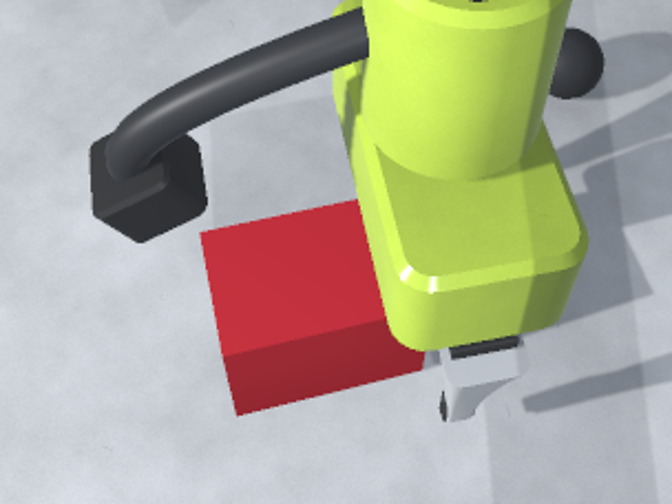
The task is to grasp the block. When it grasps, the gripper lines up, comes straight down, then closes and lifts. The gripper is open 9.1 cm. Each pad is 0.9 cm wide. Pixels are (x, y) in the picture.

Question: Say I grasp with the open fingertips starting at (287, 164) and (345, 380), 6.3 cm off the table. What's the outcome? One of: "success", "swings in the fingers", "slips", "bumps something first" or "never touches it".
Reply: never touches it
